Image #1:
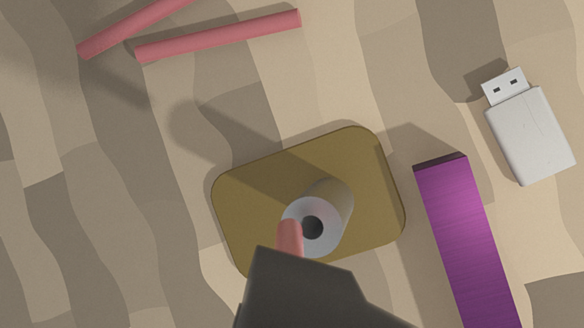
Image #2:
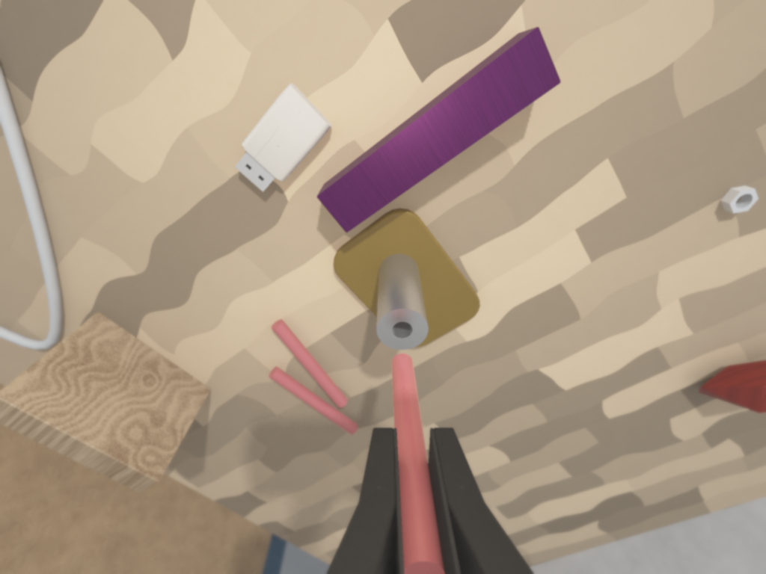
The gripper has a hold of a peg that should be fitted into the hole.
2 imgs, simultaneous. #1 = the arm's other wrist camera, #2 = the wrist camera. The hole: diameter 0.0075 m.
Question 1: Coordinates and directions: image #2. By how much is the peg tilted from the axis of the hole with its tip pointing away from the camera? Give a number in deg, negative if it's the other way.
+12
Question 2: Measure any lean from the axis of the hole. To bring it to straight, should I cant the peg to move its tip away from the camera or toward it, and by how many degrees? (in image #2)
Tip toward the camera, 12°
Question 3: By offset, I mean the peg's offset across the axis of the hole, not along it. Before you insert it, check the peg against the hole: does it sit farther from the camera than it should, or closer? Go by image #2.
Farther
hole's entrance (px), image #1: (311, 227)
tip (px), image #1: (289, 230)
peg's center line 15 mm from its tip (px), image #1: (288, 248)
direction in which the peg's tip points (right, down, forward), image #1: [0.00, -0.17, 0.99]
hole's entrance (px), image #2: (402, 330)
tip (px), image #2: (402, 362)
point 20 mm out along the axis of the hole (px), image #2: (404, 368)
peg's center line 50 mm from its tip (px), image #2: (414, 488)
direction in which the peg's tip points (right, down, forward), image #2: [0.00, -0.32, 0.95]
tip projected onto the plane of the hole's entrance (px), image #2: (400, 339)
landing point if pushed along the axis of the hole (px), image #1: (297, 221)
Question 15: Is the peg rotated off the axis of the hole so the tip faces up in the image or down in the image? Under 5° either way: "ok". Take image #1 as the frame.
ok
